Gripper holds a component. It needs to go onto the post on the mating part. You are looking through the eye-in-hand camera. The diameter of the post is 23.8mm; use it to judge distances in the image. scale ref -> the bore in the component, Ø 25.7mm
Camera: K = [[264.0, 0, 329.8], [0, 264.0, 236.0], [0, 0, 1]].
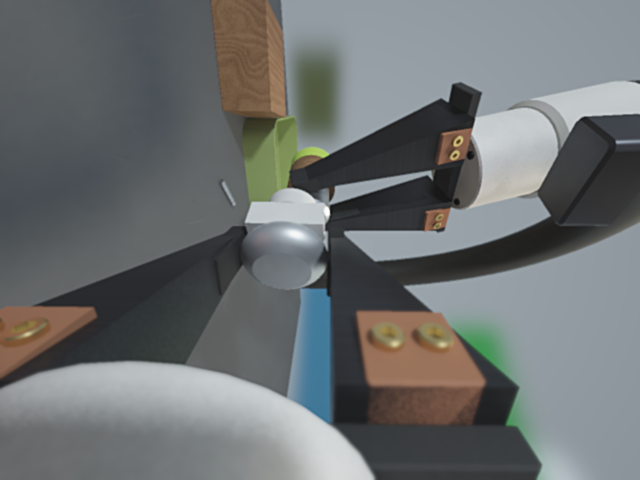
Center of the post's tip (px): [309, 216]
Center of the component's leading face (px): [292, 208]
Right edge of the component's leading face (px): [317, 211]
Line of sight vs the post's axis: 40 deg
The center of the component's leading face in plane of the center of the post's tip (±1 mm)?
Yes
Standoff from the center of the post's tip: 1 mm
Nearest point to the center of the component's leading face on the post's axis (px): [309, 217]
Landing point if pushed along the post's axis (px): [293, 207]
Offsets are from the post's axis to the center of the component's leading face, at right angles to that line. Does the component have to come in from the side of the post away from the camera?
No
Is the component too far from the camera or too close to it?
Too close to the camera, by 5 mm.
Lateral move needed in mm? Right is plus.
10 mm
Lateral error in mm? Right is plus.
-10 mm
